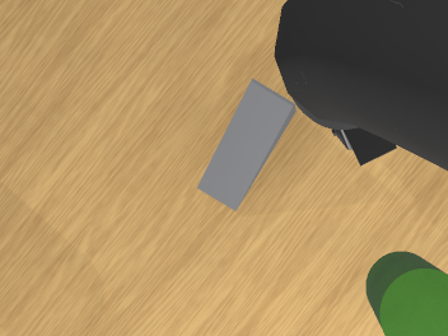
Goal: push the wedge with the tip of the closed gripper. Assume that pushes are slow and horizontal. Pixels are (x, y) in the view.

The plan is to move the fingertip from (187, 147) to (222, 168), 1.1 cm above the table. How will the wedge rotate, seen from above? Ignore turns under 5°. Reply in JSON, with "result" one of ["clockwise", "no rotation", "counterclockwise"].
{"result": "counterclockwise"}
